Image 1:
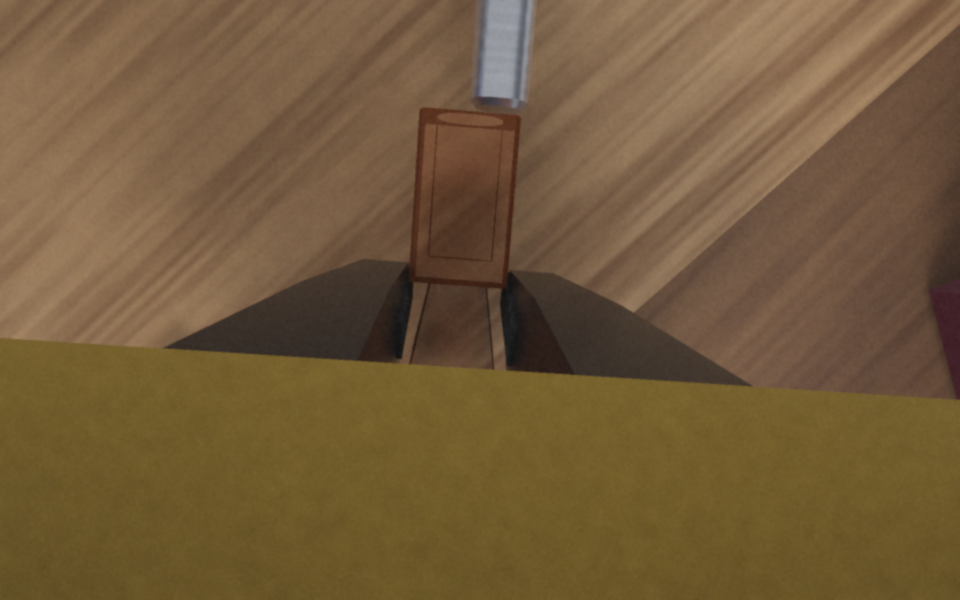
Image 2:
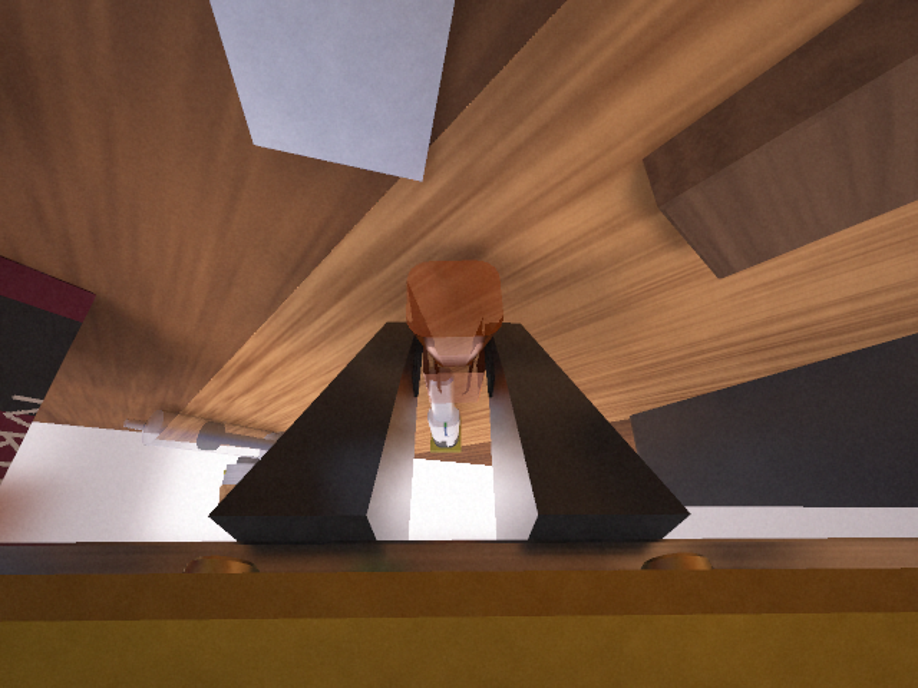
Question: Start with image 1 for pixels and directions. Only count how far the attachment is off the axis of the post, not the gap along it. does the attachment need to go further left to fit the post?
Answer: no
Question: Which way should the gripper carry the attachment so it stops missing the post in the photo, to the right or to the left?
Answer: It should carry it to the right.
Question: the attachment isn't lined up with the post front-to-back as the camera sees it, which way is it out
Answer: forward, toward the camera
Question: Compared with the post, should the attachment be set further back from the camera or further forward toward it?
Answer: Further back
